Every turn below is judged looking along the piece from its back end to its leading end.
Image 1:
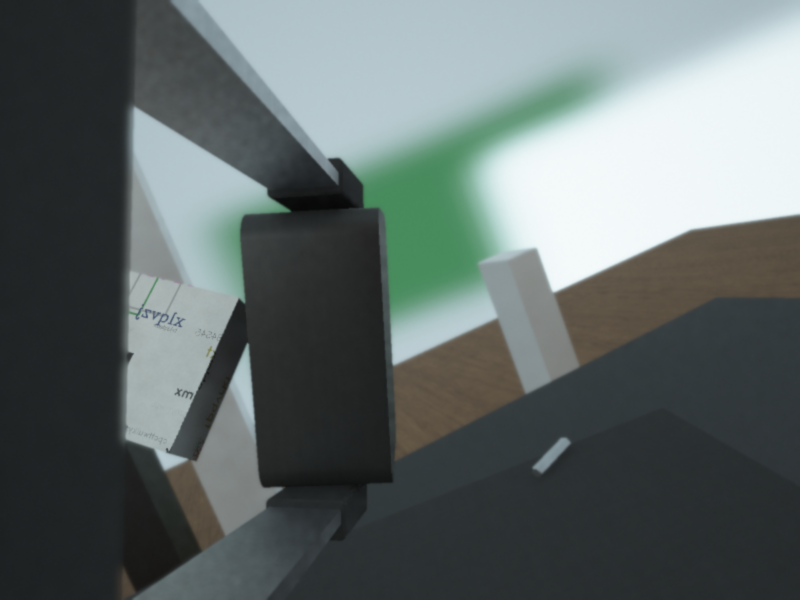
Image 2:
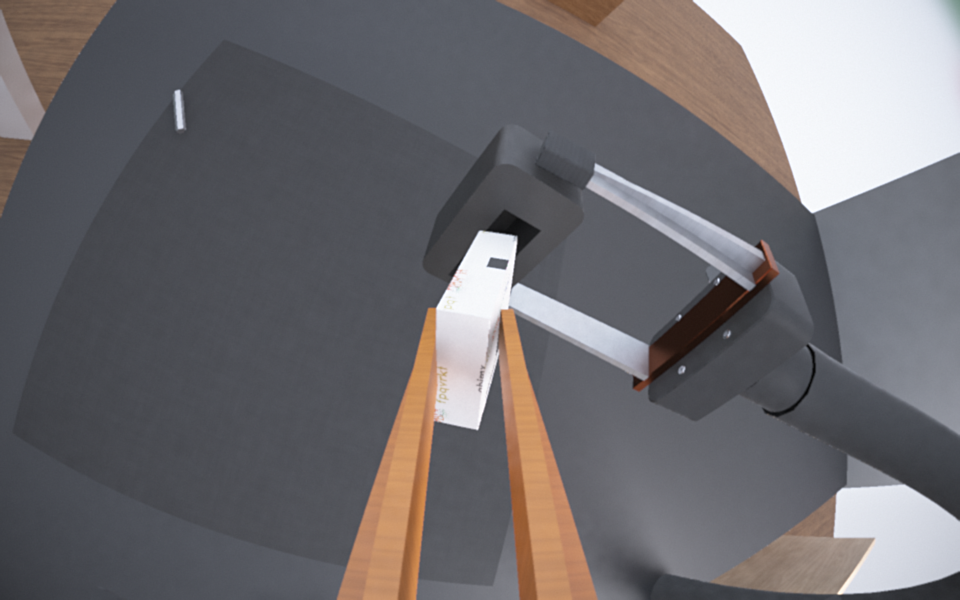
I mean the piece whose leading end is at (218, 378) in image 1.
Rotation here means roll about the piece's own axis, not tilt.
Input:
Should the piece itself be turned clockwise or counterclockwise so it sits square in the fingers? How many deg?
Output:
counterclockwise, 3 degrees
